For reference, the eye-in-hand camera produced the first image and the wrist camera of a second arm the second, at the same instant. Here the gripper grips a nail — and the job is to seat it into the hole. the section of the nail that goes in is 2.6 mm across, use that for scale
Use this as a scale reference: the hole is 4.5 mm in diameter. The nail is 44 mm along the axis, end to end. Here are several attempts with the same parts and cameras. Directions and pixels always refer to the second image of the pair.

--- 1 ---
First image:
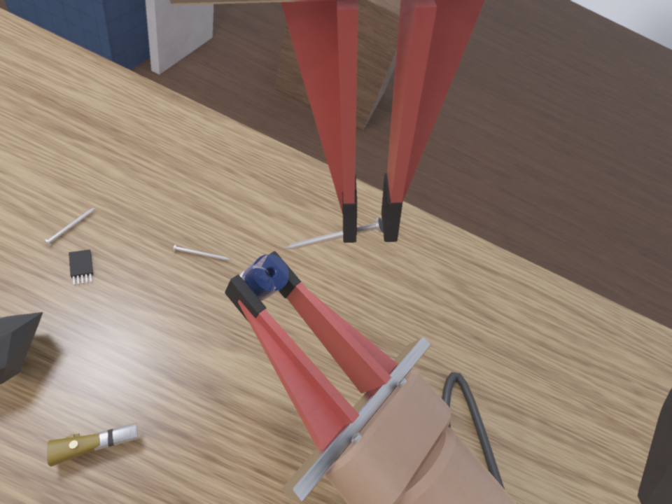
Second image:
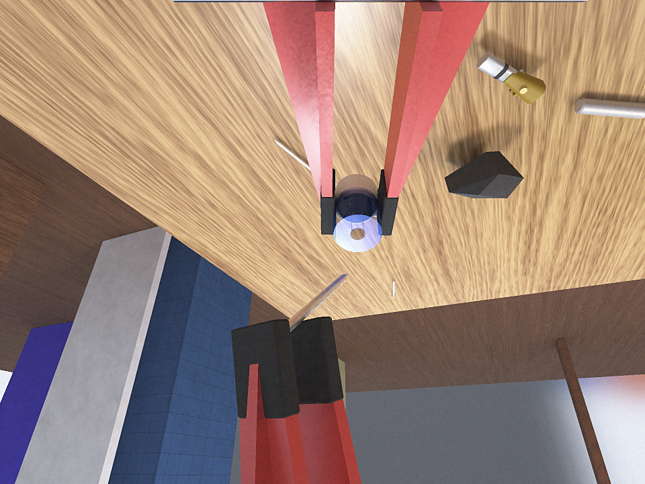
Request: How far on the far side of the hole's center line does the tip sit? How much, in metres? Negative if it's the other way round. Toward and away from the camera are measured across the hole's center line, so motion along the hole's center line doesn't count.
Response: 0.0042
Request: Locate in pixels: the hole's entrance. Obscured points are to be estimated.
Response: [357, 234]

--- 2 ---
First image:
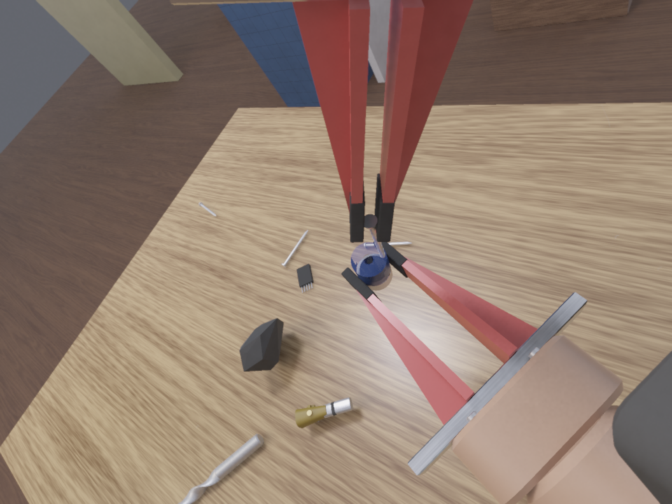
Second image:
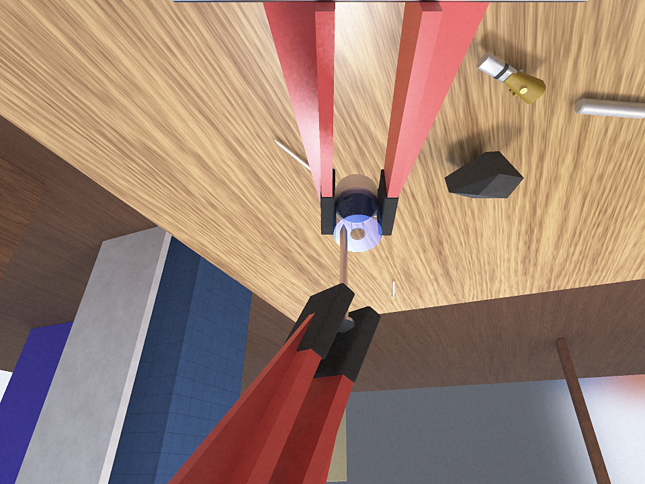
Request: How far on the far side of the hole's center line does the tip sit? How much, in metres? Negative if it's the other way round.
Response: -0.0053
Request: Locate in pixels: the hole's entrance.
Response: [357, 234]

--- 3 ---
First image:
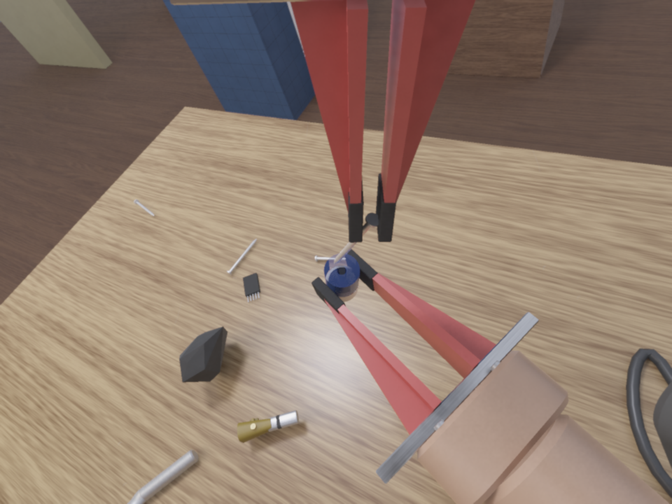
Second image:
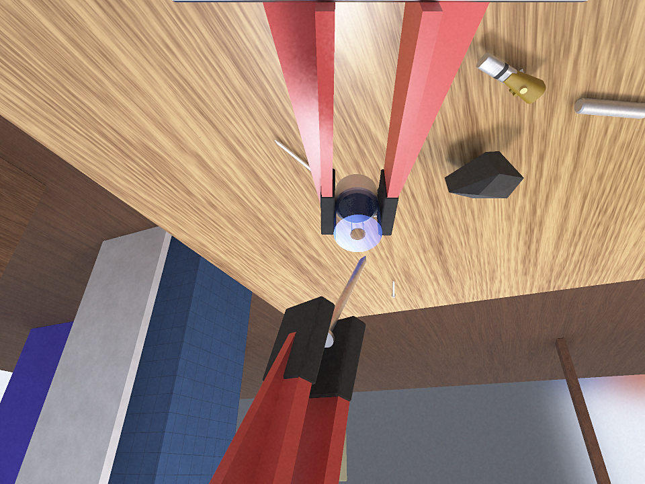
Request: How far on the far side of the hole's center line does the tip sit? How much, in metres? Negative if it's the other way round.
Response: 0.0026
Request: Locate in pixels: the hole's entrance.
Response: [357, 234]
